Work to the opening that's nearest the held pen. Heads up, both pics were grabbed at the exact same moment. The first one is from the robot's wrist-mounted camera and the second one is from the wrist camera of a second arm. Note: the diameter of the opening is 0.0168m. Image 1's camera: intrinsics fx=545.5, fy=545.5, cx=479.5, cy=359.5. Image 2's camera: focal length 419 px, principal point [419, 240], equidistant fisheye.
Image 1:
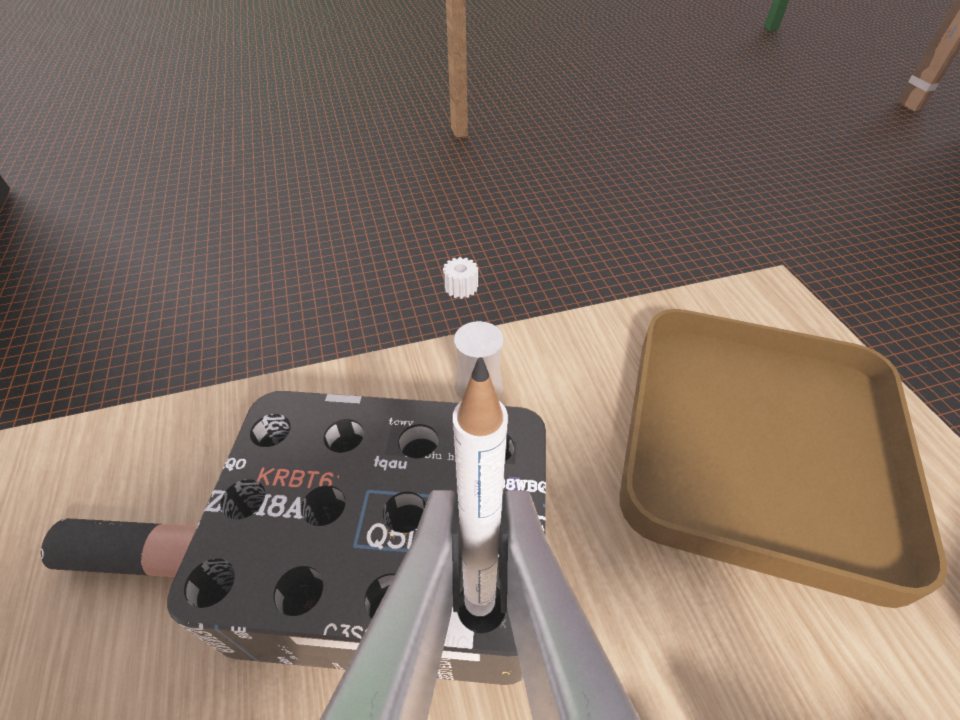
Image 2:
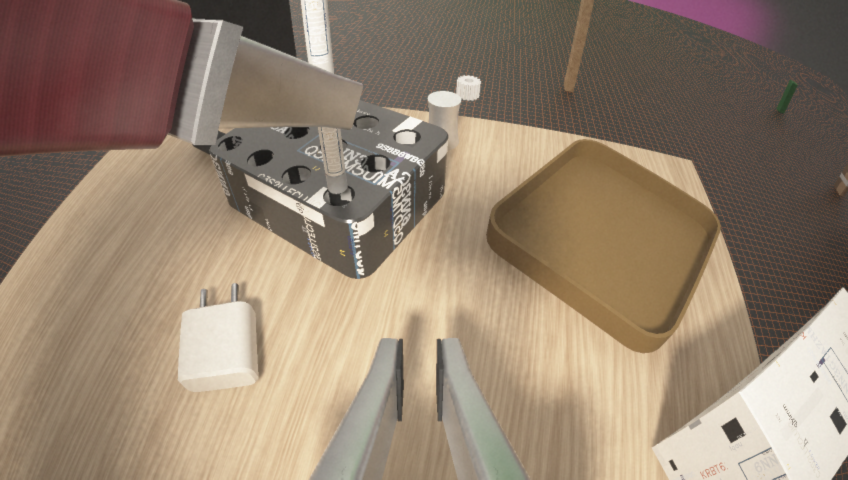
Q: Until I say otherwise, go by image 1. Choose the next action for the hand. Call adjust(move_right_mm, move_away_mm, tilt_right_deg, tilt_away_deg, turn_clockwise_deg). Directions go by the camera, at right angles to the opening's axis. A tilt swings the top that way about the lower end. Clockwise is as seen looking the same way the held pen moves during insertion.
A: adjust(0.5, -0.7, 0, 0, 0)
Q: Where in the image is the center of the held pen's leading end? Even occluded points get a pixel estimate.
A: [479, 600]
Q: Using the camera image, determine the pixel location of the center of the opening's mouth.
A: [481, 606]
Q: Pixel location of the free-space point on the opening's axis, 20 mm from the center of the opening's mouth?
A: [481, 586]
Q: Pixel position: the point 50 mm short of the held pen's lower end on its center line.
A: [479, 540]
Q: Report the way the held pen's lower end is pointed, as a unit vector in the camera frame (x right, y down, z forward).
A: [0.00, 0.65, 0.76]
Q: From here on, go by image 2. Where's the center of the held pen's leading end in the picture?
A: [338, 188]
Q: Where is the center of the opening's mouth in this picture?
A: [338, 194]
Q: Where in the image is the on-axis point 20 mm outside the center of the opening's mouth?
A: [334, 164]
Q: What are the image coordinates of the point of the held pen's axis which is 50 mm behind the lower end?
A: [325, 103]
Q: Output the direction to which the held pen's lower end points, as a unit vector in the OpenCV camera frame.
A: [-0.02, 0.67, 0.75]
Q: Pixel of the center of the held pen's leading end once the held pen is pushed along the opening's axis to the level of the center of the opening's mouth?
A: [338, 193]
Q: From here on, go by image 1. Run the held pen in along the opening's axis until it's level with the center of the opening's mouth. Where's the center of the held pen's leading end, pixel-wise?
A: [479, 604]
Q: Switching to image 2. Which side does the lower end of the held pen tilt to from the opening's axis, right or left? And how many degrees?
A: 0.0 deg
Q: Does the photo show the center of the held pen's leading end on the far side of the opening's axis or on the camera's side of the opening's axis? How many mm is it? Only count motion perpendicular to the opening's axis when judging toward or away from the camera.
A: far side, 0.8 mm
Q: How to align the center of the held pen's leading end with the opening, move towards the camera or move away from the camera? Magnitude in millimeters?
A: towards, 0.8 mm
